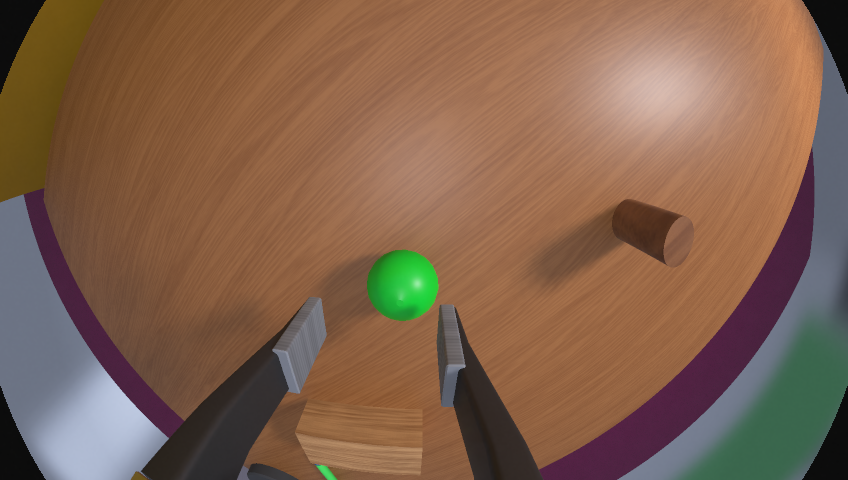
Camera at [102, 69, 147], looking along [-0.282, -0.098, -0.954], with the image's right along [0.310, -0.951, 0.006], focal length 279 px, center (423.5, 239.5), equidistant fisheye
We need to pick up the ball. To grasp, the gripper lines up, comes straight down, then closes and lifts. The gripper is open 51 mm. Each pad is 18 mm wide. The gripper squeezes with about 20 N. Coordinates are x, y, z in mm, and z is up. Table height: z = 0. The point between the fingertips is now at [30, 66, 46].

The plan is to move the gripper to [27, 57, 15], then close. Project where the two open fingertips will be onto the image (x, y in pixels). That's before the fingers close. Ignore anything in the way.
[355, 297] and [448, 301]

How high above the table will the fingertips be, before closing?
15 mm

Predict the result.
It's held firmly, and lifts cleanly.

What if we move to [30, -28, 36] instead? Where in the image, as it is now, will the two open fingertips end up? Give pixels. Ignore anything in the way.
[507, 352] and [586, 344]

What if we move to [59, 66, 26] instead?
[346, 246] and [455, 251]
